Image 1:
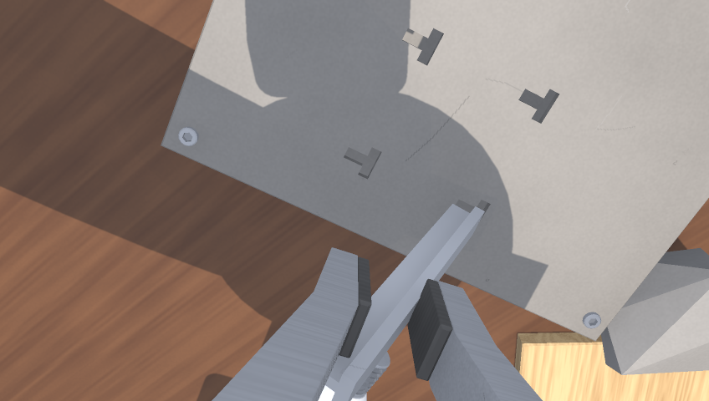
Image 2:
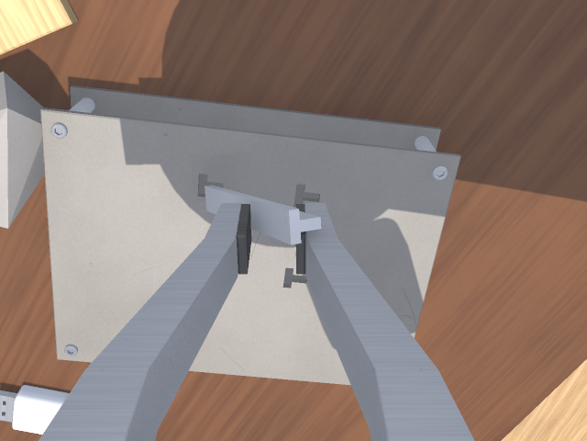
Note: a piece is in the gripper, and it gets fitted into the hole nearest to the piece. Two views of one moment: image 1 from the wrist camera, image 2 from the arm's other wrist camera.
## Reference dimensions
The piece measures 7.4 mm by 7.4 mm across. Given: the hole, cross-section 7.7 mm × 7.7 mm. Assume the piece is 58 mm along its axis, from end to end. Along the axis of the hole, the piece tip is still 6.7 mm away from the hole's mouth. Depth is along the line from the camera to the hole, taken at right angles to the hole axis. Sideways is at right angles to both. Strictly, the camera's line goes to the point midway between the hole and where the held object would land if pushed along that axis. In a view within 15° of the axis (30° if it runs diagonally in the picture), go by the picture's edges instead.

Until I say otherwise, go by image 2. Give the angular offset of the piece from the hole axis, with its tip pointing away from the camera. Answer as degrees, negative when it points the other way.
+24
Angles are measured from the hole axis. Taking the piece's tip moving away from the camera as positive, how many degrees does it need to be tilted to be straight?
-24°
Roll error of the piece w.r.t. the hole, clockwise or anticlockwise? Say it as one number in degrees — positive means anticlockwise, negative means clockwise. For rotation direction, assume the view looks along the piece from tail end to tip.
+7
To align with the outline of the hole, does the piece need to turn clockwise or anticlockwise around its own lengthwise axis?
Clockwise
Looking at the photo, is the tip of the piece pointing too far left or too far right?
It's pointing too far left.
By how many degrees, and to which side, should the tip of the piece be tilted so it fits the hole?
19° to the right
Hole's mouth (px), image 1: (469, 210)
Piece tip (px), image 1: (464, 215)
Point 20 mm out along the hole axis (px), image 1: (486, 246)
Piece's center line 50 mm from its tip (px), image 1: (357, 348)
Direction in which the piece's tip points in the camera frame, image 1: [0.51, -0.42, 0.75]
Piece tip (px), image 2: (217, 196)
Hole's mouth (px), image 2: (210, 186)
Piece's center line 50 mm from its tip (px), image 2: (288, 219)
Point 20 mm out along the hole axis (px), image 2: (202, 214)
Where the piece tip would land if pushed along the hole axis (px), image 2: (219, 188)
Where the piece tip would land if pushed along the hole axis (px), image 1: (459, 204)
